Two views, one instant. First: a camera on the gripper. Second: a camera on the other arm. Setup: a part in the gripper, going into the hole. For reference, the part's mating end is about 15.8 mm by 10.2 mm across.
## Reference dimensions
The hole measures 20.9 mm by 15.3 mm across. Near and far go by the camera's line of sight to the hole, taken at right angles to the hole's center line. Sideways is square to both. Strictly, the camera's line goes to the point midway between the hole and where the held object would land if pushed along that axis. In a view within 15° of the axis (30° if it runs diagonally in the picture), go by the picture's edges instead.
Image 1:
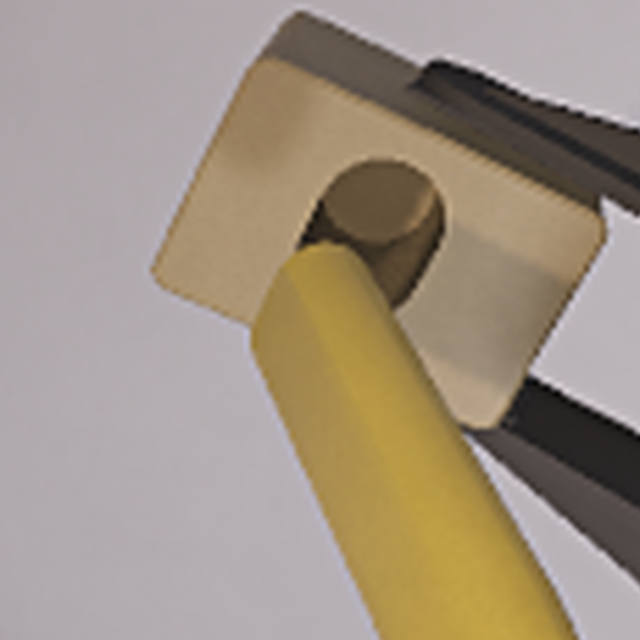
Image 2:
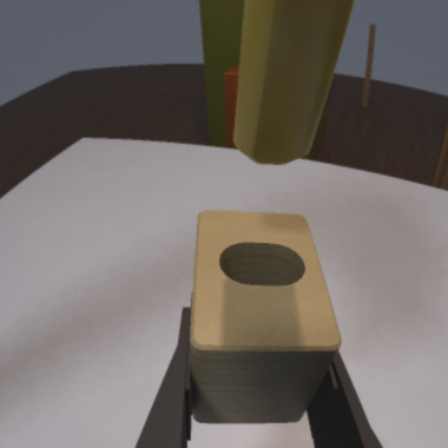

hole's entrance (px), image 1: (369, 241)
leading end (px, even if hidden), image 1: (299, 293)
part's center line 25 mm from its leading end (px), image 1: (361, 414)
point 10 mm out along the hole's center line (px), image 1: (364, 265)
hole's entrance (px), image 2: (262, 262)
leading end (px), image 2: (270, 153)
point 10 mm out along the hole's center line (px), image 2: (268, 229)
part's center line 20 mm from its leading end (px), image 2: (285, 77)
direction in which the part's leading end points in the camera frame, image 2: [-0.04, 0.39, 0.92]
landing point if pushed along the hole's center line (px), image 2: (256, 247)
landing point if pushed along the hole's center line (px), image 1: (321, 227)
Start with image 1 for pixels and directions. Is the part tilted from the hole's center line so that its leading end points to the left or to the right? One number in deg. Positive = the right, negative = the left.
-21
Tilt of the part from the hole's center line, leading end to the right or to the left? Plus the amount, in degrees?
21 degrees left
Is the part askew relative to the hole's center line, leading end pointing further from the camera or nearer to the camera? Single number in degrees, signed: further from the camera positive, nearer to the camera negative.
-6
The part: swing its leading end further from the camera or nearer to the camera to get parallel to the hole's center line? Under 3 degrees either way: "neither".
further
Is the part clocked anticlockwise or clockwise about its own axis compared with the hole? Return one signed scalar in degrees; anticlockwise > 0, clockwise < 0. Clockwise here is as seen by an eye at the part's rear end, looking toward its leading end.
+2
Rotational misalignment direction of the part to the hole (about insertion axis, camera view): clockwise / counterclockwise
counterclockwise
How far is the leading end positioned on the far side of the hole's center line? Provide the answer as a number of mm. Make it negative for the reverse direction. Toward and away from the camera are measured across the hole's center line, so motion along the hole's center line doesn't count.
-0.2
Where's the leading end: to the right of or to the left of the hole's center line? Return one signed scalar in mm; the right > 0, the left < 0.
-5.9
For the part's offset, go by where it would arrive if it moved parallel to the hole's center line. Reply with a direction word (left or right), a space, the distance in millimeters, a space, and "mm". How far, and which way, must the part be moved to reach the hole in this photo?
right 5.9 mm
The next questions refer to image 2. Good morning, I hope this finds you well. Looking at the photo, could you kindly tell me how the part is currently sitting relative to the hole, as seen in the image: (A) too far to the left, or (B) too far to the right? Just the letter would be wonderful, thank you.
A
